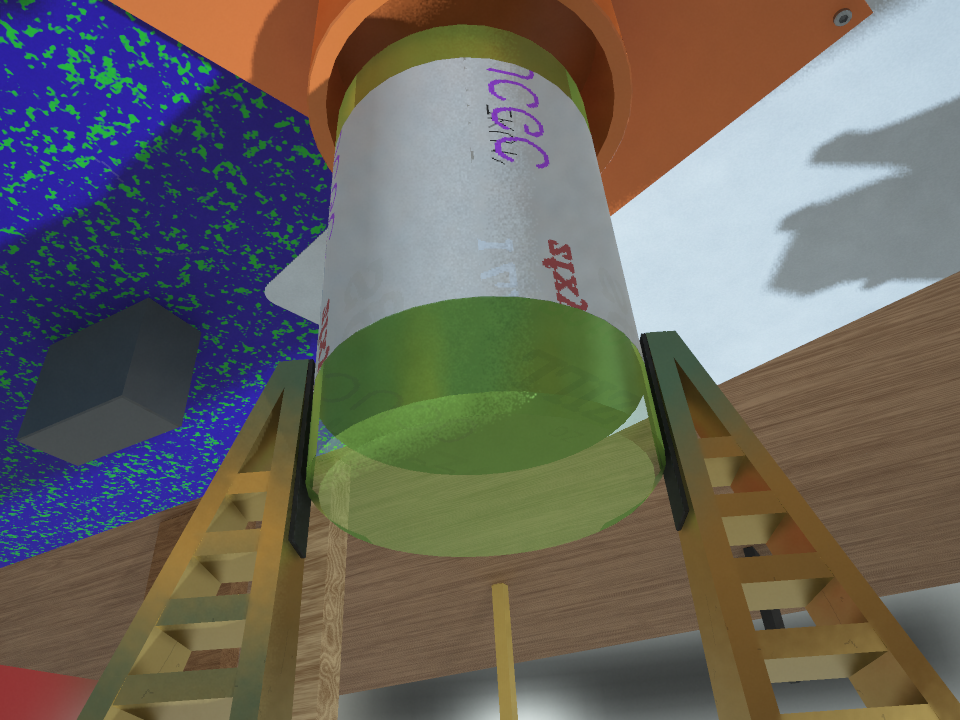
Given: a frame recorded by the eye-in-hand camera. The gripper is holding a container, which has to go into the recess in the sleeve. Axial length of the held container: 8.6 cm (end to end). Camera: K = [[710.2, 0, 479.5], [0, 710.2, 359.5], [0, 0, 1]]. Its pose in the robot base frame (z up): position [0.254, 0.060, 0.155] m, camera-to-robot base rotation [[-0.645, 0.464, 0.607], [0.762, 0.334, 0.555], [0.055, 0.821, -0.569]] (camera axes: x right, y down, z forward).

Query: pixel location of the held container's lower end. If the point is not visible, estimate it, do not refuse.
(462, 137)
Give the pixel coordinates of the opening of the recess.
(471, 121)
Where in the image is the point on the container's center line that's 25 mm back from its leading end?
(467, 216)
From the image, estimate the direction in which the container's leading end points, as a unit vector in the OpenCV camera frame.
[-0.06, -0.82, 0.57]
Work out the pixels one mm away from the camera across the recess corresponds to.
3.8
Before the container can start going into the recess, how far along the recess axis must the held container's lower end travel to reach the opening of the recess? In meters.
0.004 m
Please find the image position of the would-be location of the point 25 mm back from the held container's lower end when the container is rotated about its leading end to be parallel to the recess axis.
(467, 216)
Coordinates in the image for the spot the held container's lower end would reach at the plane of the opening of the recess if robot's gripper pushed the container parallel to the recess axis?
(461, 126)
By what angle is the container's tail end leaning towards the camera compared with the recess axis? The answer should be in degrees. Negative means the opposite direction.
0.3
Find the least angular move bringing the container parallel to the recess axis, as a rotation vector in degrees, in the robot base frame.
[0, 0, 0]
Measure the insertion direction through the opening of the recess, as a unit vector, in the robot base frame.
[0.00, 0.00, -1.00]
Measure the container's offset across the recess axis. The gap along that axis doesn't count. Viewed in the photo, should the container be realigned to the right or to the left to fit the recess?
Right
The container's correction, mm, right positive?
2 mm
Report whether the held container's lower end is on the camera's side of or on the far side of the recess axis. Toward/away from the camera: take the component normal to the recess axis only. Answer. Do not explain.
far side
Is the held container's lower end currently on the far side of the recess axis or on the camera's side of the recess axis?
far side
